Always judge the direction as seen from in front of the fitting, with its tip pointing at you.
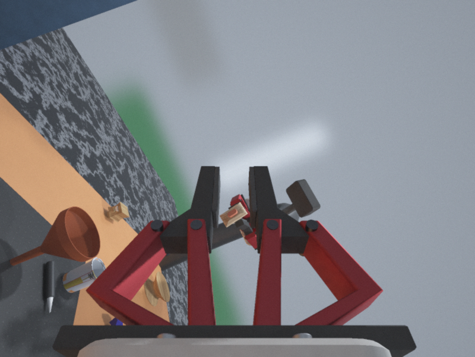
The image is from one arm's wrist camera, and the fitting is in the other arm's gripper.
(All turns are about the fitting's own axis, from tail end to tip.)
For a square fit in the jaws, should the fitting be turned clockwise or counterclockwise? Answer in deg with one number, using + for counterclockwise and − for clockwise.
-9
